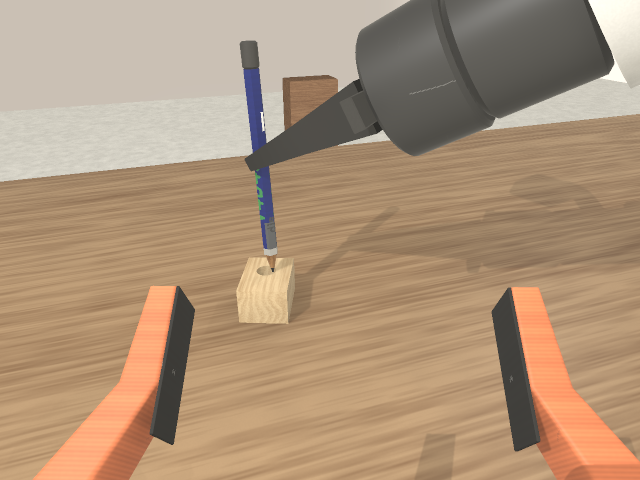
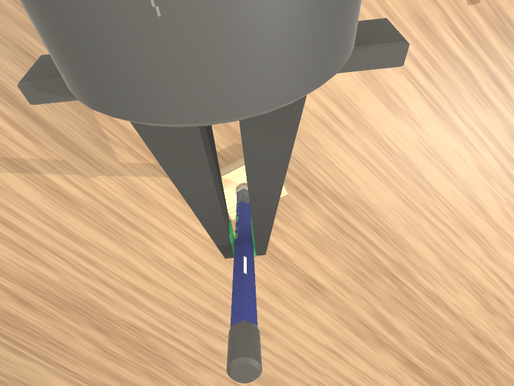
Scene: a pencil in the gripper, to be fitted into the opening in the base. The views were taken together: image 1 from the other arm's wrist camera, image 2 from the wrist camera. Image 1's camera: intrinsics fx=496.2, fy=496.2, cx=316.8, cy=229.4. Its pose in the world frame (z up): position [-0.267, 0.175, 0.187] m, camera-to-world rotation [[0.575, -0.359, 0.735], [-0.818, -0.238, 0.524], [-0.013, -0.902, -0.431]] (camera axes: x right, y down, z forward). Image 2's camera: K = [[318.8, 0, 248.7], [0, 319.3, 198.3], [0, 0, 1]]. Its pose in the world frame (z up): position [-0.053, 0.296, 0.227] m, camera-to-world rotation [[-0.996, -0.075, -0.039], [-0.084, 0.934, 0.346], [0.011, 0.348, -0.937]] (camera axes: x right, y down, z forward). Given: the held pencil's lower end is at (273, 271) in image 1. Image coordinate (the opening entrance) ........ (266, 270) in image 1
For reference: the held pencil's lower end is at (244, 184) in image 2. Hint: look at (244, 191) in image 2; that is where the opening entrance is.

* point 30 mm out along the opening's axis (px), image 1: (263, 229)
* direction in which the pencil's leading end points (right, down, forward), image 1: [0.06, 0.91, 0.41]
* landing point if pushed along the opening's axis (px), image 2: (244, 184)
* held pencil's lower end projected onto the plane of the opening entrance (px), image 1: (273, 272)

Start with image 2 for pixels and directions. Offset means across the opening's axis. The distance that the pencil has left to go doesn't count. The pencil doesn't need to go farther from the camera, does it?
Yes, it does.

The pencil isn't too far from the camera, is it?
No, it isn't.

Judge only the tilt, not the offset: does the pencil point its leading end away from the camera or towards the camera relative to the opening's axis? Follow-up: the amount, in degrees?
3° towards

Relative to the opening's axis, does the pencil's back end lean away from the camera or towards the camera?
away

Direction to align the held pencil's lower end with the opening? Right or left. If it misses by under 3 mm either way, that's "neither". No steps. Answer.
neither

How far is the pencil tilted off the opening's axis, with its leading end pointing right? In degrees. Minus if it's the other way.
0
